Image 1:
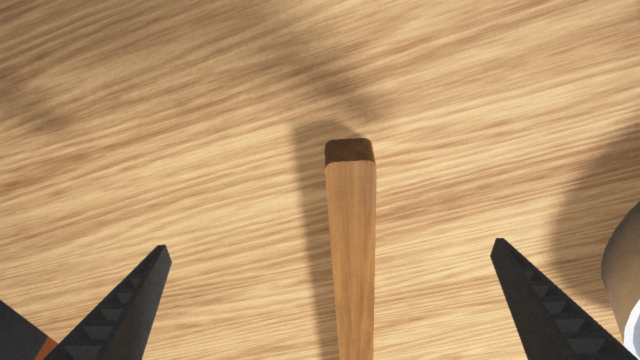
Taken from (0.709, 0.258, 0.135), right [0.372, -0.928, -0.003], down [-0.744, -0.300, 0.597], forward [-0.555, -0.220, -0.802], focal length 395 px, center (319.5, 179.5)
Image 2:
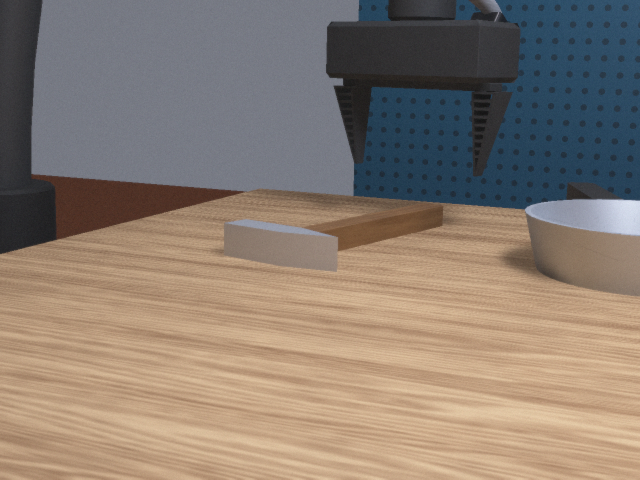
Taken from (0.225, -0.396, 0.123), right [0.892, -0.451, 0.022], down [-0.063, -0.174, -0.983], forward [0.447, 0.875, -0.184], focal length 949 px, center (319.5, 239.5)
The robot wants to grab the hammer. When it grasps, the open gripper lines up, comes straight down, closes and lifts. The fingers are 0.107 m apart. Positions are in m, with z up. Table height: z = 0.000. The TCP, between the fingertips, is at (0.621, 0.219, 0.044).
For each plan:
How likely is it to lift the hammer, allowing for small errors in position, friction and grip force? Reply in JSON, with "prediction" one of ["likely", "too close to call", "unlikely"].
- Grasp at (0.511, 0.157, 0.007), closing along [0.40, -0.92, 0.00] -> {"prediction": "likely"}
